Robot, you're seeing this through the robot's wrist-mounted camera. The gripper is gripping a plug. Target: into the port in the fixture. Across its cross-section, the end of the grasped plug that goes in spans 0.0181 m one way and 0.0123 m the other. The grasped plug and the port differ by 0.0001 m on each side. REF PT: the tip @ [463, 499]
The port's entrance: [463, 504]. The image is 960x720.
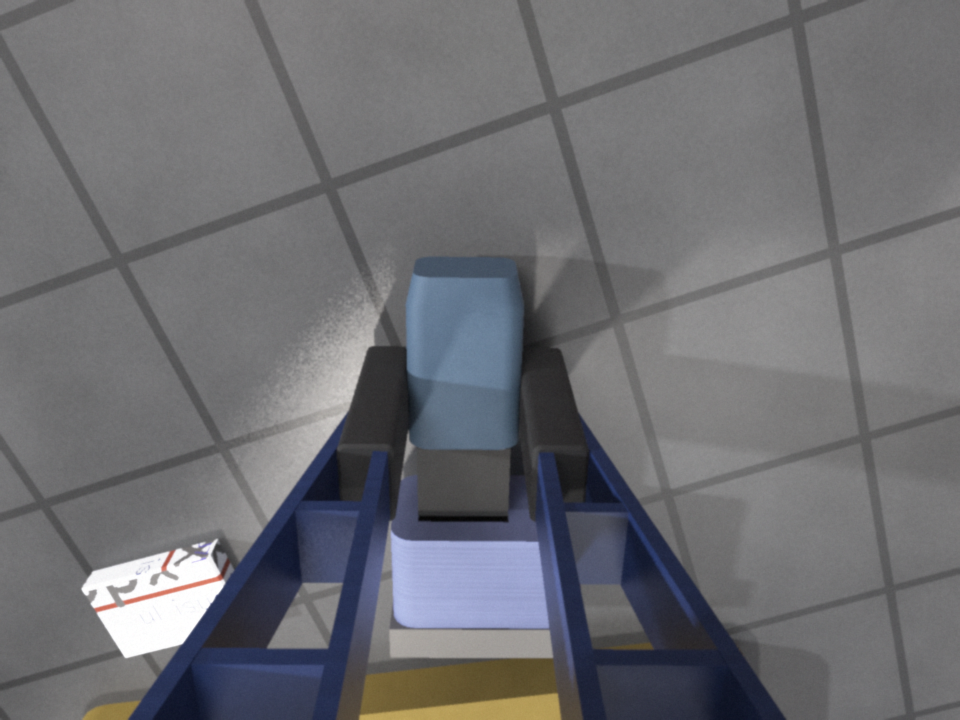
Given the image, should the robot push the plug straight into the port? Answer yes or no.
Yes. It's lined up and straight, so guide it straight in.

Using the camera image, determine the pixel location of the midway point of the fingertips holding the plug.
[464, 378]

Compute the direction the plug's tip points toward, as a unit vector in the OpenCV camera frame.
[-0.02, 0.91, 0.40]

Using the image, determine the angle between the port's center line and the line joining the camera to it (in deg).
56

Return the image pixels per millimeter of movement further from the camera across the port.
2.7

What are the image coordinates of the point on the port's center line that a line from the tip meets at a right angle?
[463, 499]

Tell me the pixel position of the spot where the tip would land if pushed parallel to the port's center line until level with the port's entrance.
[463, 503]

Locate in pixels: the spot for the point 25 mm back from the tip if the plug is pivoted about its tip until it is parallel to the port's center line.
[464, 392]
